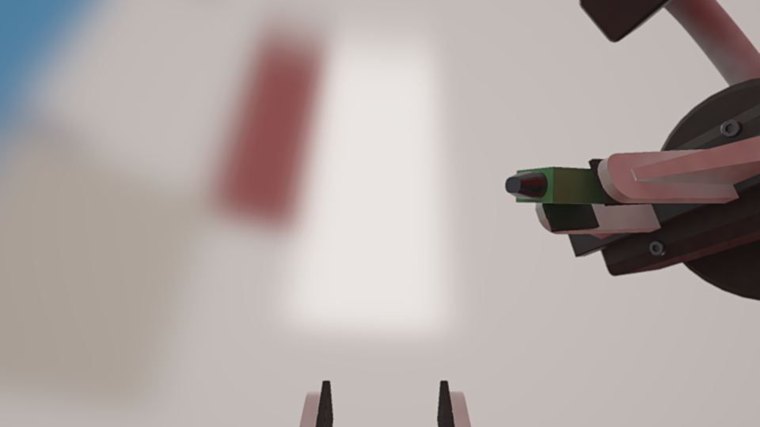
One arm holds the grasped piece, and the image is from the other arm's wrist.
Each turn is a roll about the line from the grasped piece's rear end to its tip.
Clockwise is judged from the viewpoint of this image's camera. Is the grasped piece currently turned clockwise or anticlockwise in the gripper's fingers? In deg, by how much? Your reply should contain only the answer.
23° clockwise
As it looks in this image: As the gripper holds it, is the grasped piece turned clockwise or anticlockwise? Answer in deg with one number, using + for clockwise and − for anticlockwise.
23
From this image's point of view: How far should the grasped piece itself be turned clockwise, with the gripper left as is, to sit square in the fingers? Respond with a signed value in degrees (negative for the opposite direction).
-23
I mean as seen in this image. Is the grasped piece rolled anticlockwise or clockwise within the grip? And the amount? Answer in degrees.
23° clockwise
